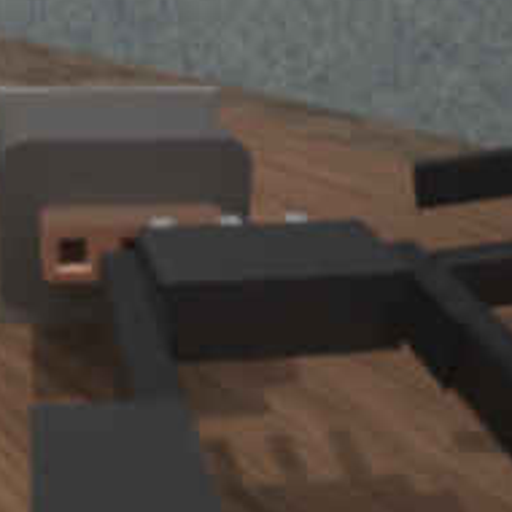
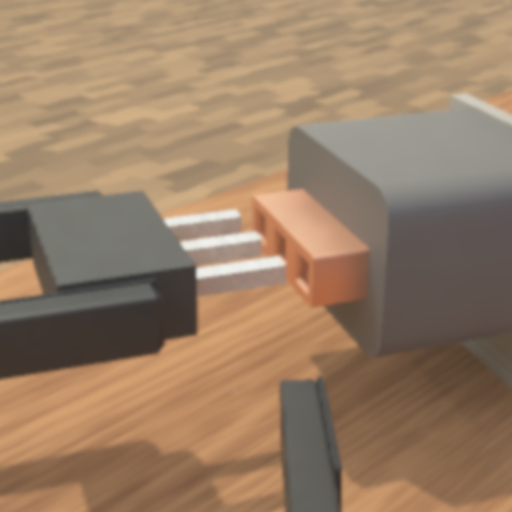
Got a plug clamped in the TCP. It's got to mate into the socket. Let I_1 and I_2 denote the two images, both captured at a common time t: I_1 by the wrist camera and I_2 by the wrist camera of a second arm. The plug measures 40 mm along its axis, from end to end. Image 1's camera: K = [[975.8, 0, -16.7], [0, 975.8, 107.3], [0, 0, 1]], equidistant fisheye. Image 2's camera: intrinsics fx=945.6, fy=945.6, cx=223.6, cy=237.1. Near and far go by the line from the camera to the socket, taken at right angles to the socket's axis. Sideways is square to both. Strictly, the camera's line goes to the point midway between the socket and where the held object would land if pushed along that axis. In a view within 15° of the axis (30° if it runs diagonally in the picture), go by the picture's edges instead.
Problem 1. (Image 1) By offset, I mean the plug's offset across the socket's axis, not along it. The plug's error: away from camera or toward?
Toward the camera.
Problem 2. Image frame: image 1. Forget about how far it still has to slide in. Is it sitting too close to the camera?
Yes
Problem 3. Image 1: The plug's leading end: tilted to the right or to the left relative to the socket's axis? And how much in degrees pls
0 degrees
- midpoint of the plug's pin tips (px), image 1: (226, 225)
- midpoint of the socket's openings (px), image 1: (137, 252)
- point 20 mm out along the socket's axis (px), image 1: (151, 294)
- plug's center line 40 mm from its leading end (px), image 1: (286, 317)
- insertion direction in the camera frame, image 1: [0.03, -0.21, 0.98]
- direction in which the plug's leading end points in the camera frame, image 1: [0.02, -0.21, 0.98]
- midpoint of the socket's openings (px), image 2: (280, 248)
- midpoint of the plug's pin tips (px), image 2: (258, 244)
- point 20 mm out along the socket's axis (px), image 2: (187, 261)
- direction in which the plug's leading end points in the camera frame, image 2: [0.95, -0.13, 0.28]
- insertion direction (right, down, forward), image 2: [0.95, -0.13, 0.27]
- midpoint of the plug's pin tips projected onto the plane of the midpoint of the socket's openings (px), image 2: (308, 237)
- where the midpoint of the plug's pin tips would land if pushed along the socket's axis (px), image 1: (215, 208)
